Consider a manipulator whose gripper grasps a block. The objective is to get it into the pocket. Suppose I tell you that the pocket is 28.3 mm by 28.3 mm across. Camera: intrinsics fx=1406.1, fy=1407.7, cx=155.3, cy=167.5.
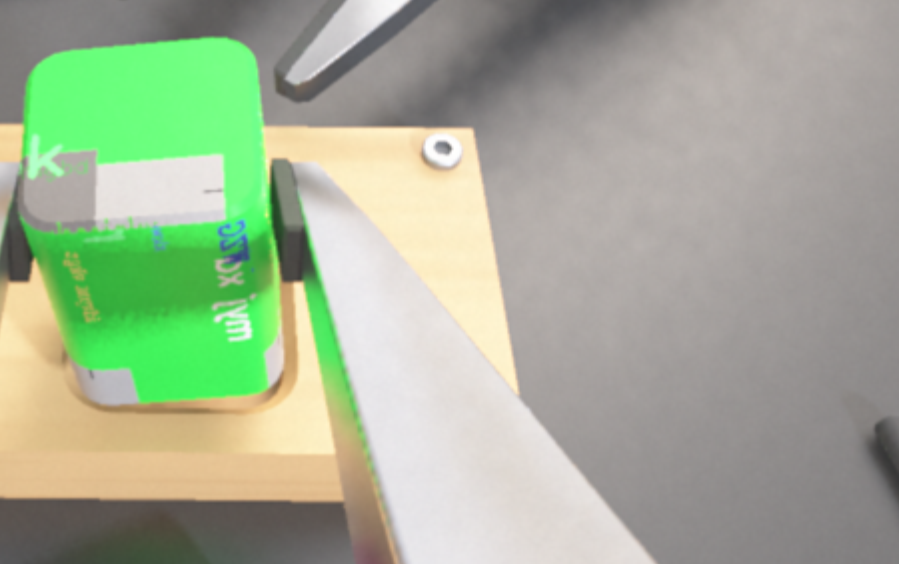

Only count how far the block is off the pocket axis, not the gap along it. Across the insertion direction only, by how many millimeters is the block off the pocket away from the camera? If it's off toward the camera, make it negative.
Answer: -4.7 mm
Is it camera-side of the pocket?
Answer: Yes.
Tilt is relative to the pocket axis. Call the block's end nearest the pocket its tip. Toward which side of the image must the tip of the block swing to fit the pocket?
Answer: Left
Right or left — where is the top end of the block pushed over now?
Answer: It is pushed over to the left.
